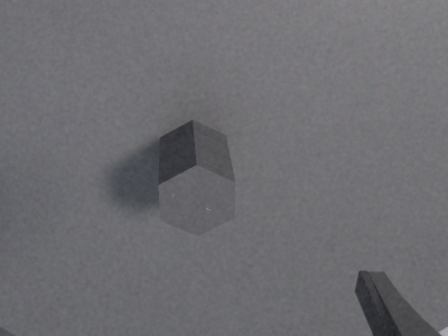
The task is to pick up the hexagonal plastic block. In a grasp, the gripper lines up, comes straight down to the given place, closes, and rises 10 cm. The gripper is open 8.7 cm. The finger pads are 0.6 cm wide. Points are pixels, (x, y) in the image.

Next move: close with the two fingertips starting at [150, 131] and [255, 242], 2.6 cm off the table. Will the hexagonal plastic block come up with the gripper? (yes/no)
yes
